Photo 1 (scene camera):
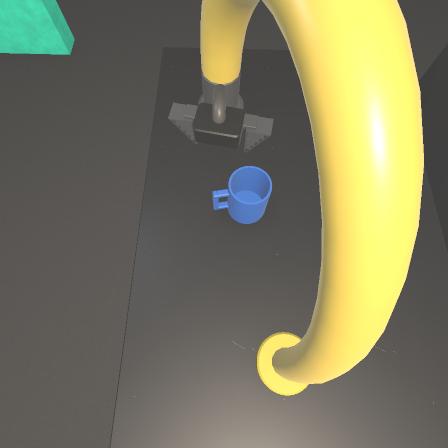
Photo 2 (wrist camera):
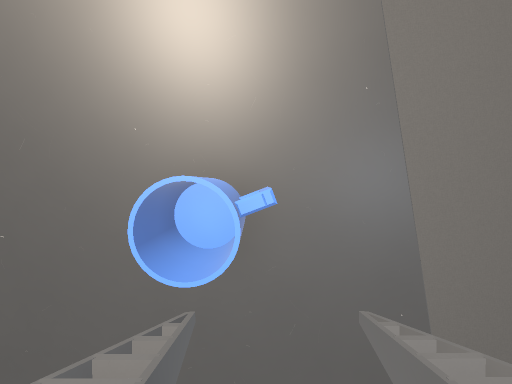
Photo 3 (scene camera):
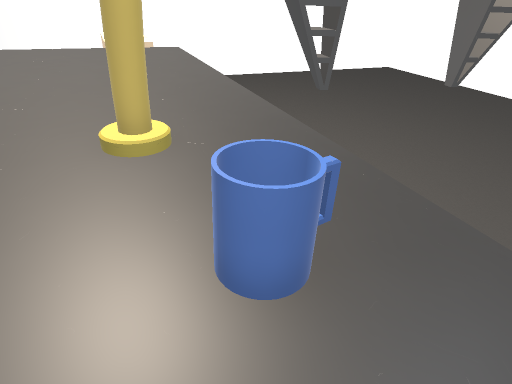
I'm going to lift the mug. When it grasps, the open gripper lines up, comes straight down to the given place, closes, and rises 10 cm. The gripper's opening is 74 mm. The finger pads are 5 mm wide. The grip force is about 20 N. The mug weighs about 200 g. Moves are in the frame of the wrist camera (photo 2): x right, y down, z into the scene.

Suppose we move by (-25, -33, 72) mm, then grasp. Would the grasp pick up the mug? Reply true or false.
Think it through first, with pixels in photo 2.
Open fingertips: (185, 223) and (284, 223)
Their height above the table: 65 mm
Way in: clear.
The fingers overlap it by 22 mm from their tips.
Width at the pads: 4 mm
Once gripped, the pads press on it about 5° from head-on.
Weight: about 200 g
Center of mass: (207, 217), 29 mm horizontally from the middle of where it's gripped
The pads can hold that.
Answer: true

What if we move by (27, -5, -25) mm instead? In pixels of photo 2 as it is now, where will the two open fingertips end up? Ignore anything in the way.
(254, 339) and (464, 338)

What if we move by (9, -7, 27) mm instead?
(222, 280) and (354, 280)
